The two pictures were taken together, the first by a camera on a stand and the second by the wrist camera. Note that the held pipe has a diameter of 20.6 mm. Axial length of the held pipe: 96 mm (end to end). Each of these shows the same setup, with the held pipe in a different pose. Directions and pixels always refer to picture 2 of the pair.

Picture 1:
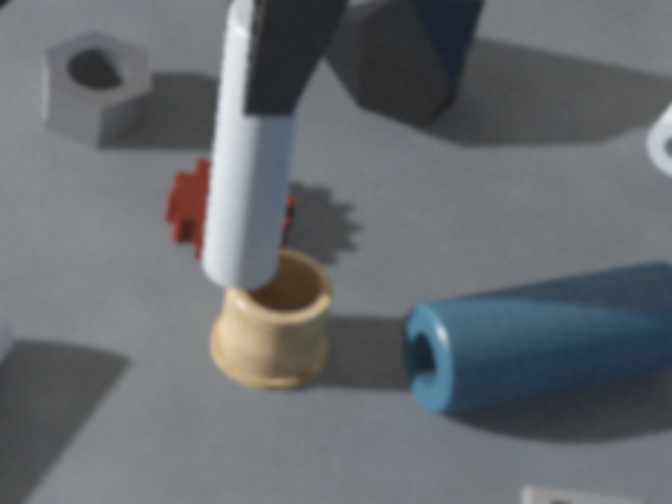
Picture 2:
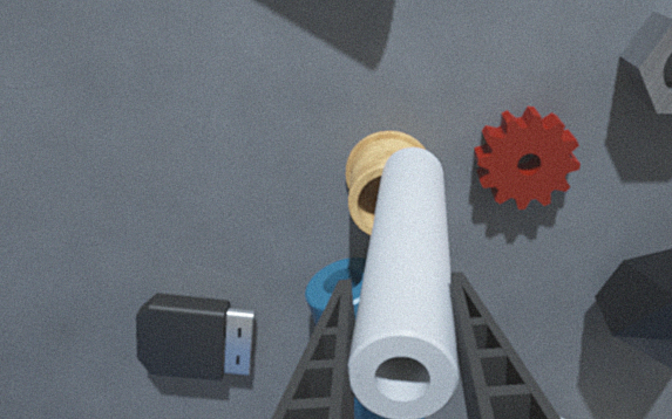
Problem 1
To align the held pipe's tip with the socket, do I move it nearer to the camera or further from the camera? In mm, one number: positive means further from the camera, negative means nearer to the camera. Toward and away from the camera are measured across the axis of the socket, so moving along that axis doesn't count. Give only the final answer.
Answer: 11
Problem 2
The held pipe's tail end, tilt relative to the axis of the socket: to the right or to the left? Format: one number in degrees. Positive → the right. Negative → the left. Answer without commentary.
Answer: -4
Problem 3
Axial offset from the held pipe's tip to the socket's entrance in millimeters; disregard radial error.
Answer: 1 mm

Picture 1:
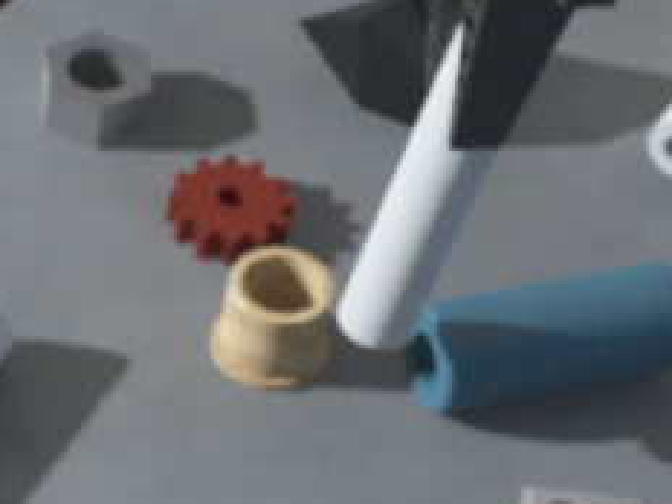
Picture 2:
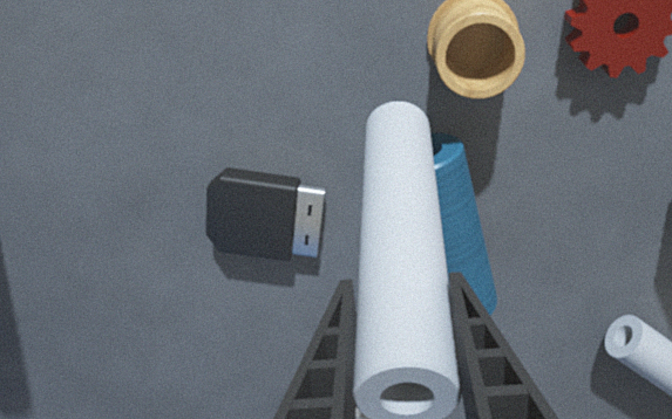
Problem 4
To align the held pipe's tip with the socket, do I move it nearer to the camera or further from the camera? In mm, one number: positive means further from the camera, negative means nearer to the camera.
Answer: -16
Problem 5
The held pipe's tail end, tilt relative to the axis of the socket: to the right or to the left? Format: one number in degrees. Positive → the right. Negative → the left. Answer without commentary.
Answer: 1
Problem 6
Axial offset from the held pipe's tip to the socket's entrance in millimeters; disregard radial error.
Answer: 13 mm

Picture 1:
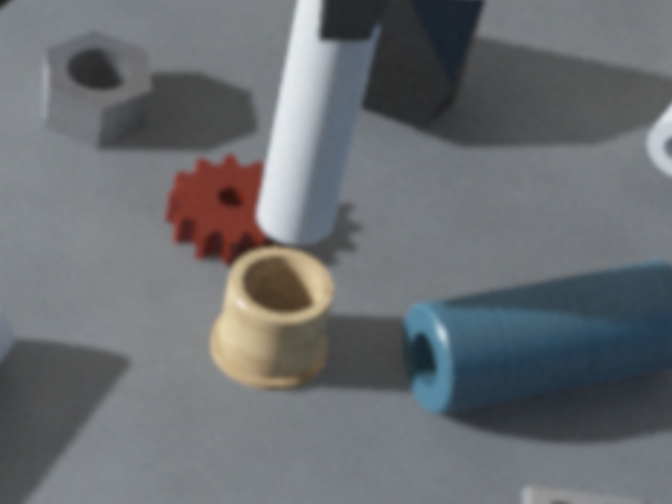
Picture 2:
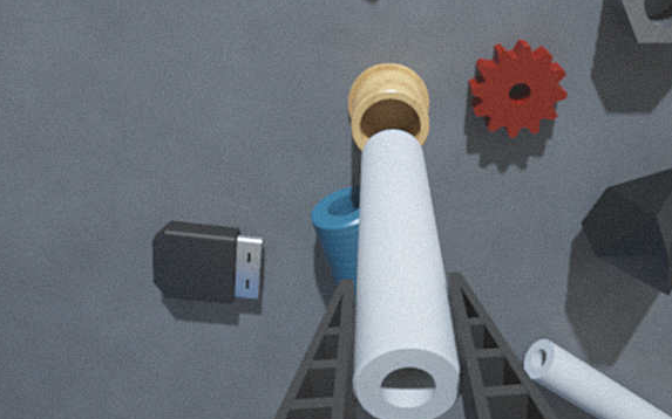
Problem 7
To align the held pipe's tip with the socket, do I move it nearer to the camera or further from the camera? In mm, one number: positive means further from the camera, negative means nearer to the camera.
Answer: 0
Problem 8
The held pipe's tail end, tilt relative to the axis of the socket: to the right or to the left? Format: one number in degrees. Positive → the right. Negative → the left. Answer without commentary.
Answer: 0
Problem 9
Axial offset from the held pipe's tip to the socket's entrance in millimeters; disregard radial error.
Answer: 26 mm

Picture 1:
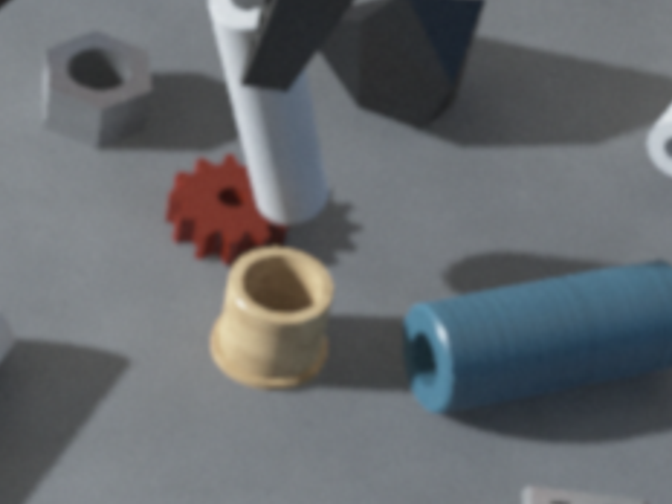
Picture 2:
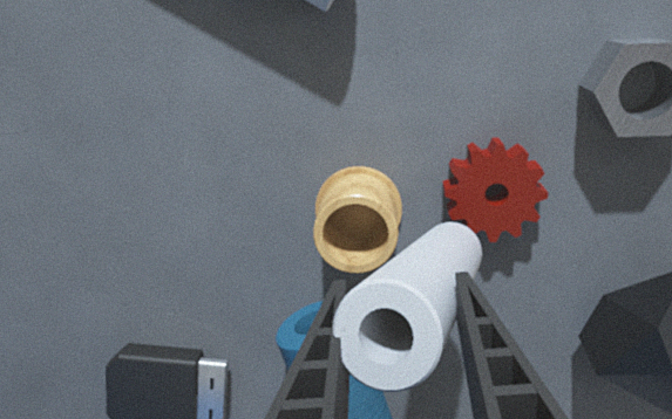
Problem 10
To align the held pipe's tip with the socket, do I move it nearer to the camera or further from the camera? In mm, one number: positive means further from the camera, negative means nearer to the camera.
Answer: -7
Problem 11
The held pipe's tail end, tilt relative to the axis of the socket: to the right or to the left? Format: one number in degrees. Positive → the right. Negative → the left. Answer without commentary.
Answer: -12
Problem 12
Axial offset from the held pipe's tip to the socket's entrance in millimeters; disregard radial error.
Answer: 4 mm

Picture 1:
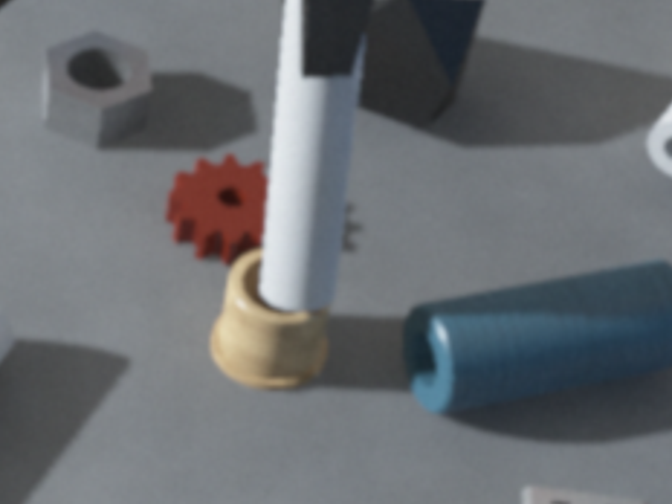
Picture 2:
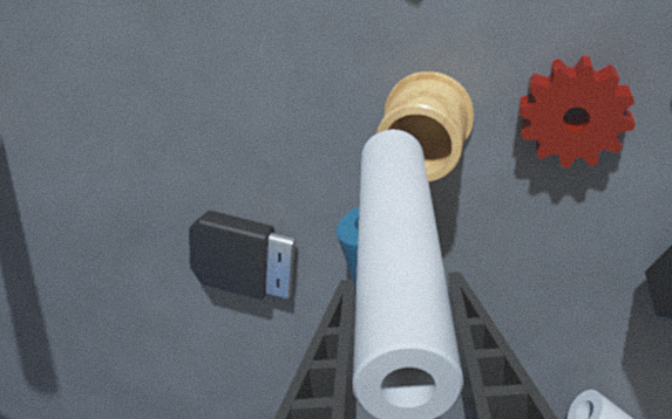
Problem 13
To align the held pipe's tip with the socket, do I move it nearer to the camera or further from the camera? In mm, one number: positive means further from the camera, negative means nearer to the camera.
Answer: -5
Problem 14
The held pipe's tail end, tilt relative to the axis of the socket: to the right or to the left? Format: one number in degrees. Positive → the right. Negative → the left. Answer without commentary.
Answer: 12
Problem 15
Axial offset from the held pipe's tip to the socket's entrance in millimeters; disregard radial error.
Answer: 5 mm

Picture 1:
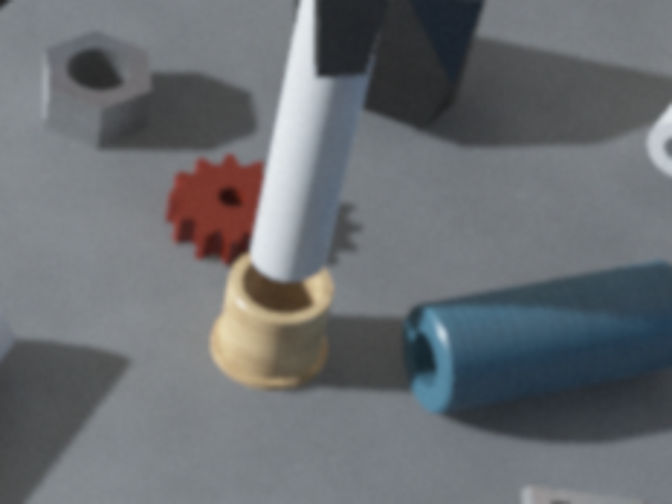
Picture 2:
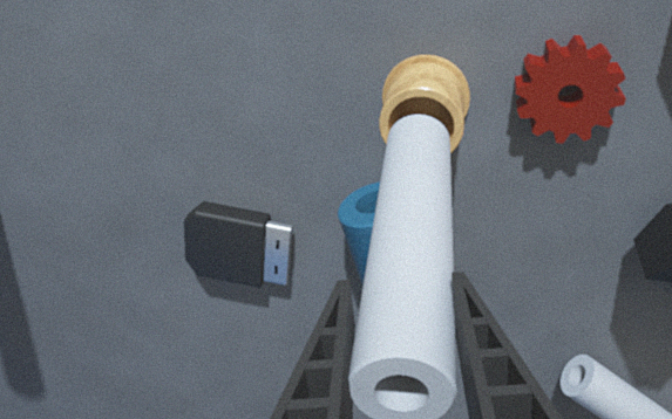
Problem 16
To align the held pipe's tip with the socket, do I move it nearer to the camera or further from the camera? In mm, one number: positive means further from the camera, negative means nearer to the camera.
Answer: 0
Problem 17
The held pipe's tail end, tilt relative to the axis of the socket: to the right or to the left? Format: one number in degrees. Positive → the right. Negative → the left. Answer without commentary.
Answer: 3
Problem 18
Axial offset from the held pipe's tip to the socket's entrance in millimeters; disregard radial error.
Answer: 11 mm
